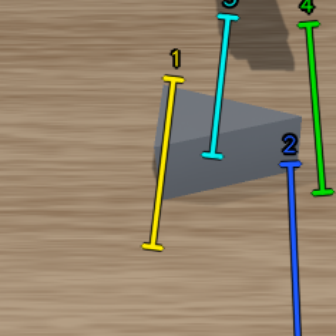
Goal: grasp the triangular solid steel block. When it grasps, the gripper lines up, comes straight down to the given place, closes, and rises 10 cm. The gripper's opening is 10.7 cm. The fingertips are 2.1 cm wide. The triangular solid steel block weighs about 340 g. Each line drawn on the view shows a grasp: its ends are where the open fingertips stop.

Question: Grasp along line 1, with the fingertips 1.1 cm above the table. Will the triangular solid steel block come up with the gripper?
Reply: Yes.
